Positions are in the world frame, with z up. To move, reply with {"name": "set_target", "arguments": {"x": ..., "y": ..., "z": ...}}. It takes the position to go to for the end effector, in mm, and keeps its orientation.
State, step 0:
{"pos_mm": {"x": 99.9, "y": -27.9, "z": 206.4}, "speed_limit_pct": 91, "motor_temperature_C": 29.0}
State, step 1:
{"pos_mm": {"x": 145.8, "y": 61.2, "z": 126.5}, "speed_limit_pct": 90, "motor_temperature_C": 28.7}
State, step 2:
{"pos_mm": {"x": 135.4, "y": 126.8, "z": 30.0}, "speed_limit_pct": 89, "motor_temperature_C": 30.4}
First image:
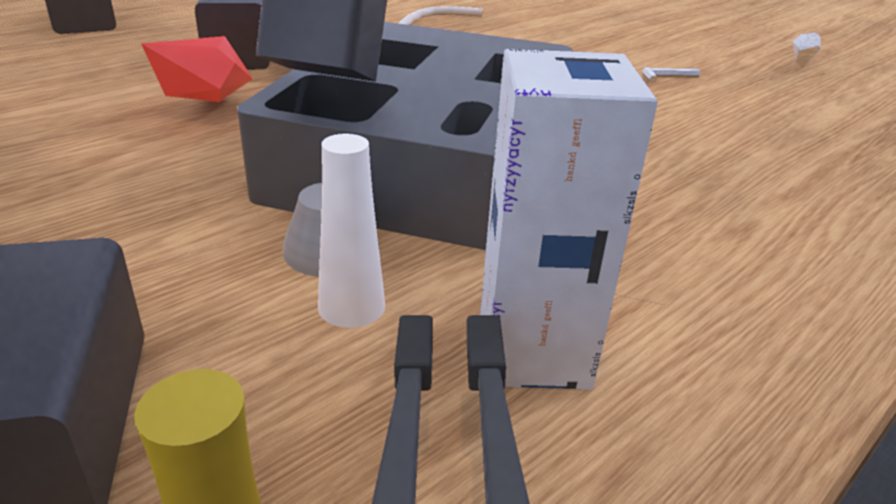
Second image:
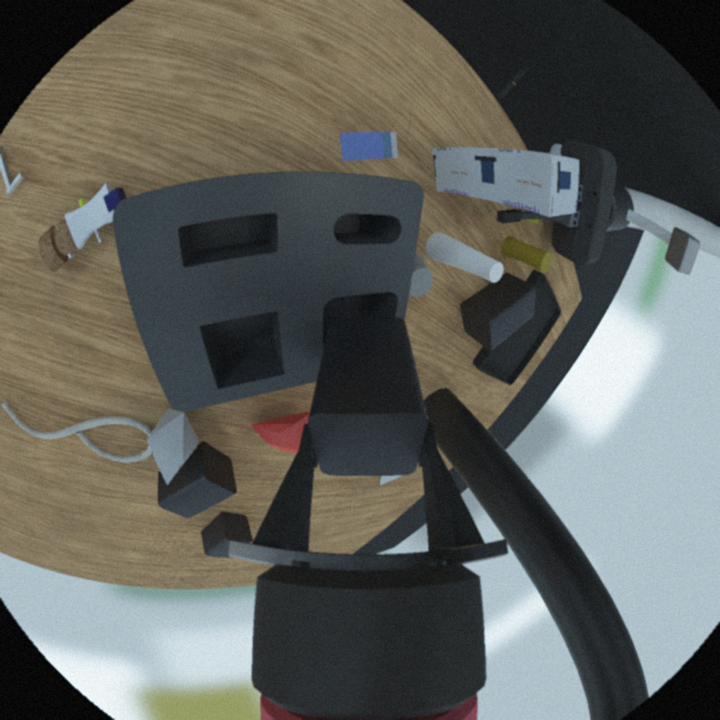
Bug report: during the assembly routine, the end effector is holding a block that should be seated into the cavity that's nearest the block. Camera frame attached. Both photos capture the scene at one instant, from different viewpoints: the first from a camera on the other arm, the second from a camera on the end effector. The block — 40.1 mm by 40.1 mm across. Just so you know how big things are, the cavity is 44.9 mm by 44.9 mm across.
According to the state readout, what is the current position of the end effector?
{"x": 135.4, "y": 126.8, "z": 30.0}
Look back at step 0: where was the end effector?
{"x": 99.9, "y": -27.9, "z": 206.4}
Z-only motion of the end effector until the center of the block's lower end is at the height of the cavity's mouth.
{"name": "set_target", "arguments": {"x": 135.4, "y": 126.8, "z": 19.3}}
